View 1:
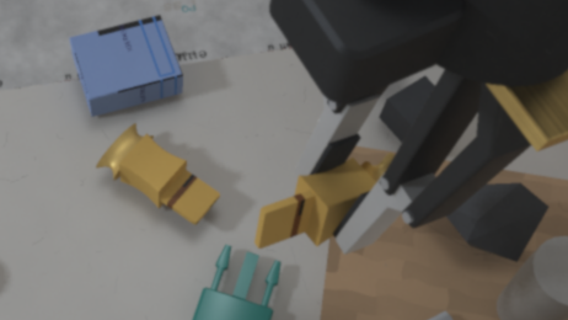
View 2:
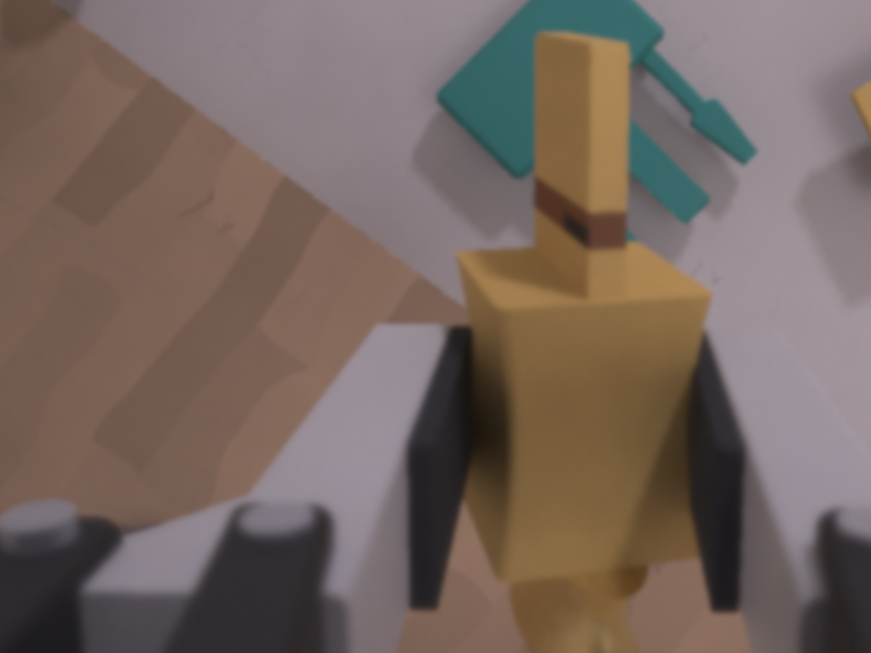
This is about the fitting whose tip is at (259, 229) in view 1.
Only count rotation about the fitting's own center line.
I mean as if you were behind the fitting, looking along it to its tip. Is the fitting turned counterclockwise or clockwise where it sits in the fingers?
Clockwise
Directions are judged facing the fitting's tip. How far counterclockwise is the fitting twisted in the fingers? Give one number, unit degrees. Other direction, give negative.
16
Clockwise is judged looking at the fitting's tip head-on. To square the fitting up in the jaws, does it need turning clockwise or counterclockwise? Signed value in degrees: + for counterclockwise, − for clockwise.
-16
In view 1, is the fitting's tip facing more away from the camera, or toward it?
Toward
